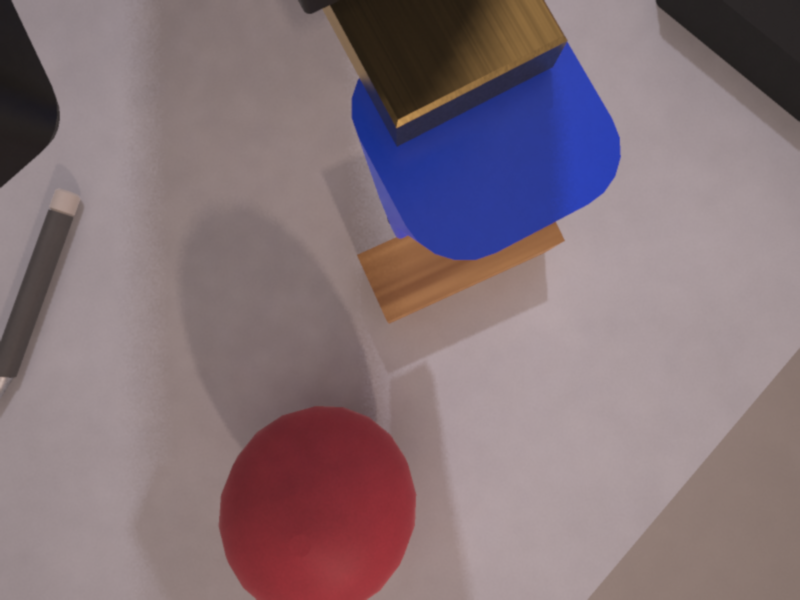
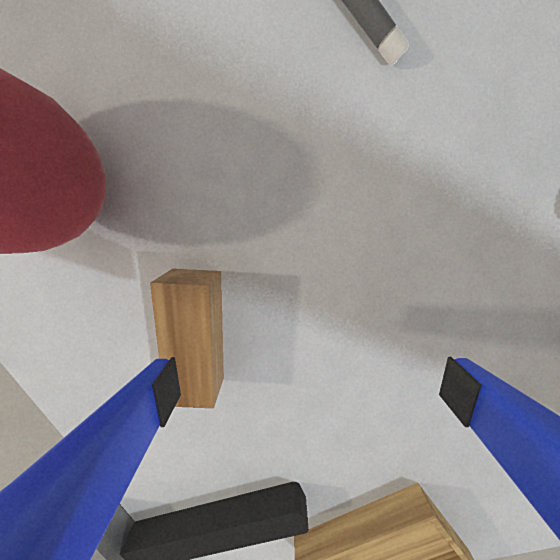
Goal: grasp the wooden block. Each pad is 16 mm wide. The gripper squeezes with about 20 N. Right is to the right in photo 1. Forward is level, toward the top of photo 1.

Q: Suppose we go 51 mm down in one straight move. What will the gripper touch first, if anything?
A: The wooden block
